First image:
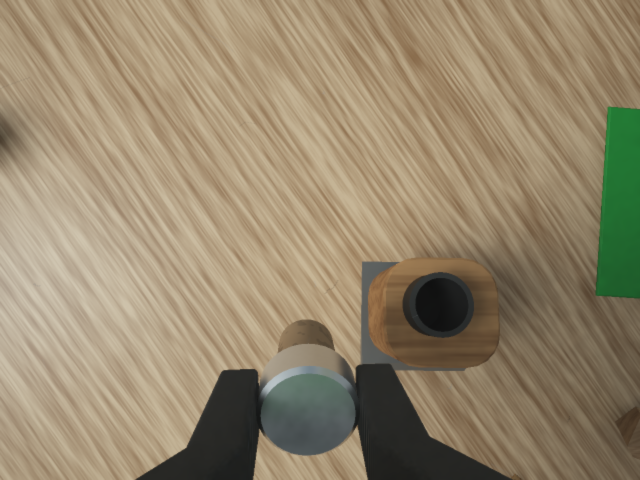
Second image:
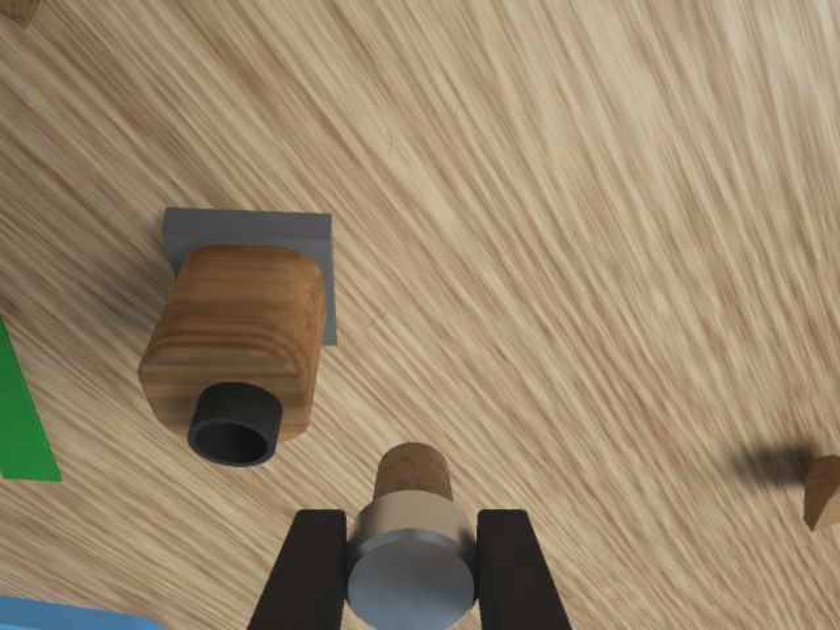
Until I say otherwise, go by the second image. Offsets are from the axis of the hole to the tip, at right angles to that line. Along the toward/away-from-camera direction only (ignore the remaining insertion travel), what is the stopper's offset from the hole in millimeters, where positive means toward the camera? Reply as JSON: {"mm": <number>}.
{"mm": 16}
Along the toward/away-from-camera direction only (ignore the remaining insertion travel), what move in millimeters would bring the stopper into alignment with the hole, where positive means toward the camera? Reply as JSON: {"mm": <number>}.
{"mm": -16}
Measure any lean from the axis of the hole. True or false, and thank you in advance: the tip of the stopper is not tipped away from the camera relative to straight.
False
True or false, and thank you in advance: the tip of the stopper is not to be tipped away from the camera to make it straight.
True
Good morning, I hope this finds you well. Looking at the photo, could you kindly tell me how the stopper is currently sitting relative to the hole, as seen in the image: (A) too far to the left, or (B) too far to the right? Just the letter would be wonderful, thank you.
B
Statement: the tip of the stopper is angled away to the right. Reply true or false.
true
